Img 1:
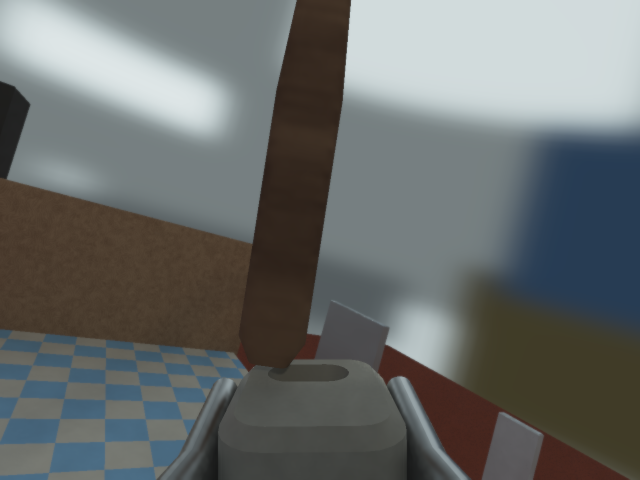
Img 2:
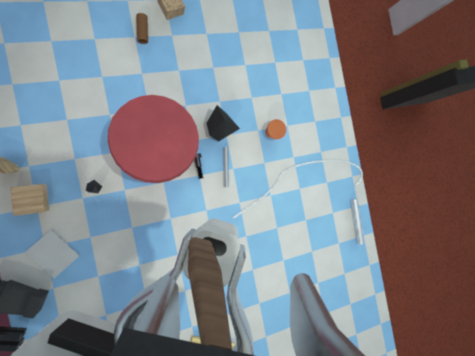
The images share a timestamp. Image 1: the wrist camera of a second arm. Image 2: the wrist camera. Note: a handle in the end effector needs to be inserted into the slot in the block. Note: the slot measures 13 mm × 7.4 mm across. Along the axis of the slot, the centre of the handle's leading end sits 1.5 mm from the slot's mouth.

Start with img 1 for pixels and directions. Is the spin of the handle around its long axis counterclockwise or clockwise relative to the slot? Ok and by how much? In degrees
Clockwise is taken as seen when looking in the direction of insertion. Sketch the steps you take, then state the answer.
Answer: Across its leading end, its midline runs from [248, 360] to [288, 365]
Matched to the slot, that would run from [248, 360] to [288, 366]
So it's rolled about 2° counterclockwise
Answer: Counterclockwise, 2°

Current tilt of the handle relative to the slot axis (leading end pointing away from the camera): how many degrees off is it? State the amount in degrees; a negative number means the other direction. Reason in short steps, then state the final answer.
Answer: If it were straight, the handle would be seen about 71° from end-on
It's seen about 70° from end-on
Its rear end leans 71 - 70 = 1° towards the camera, so its leading end points away from the camera
Answer: 1

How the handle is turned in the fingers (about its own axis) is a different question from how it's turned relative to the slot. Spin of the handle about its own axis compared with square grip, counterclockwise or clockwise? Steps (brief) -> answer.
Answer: Across its leading end, its midline runs from [248, 360] to [288, 365]
Square in the fingers, that would run from [248, 362] to [287, 363]
So it's rolled about 17° clockwise
Answer: Clockwise

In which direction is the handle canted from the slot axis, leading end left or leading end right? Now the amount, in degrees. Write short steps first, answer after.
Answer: Leading end at [268, 363]
50 mm back along its center line: [315, 56]
If it were straight, that would be at [266, 53]
The difference has a component of 48.8 px right
At about 6.2 px/mm, that's 48.8 / 6.2 = 7.9 mm
Its rear end leans asin(7.9 / 50) = 9° that way, so its leading end points left
Answer: Left, 9°
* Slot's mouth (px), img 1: [308, 372]
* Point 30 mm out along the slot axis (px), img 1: [307, 186]
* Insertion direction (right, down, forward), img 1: [0.01, 1.00, -0.01]
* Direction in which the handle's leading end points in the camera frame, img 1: [-0.15, 0.99, 0.00]
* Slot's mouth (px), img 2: [213, 246]
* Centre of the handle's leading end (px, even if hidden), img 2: [200, 242]
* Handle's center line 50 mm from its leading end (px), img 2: [205, 276]
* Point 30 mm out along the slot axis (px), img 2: [207, 259]
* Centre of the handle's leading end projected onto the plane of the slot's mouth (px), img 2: [200, 242]
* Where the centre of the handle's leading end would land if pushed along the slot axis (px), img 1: [268, 372]

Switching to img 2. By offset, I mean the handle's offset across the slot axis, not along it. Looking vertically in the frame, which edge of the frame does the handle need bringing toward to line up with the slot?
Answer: The bottom edge

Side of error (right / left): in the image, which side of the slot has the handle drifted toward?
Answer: Left

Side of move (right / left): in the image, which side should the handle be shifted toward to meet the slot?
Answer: Right
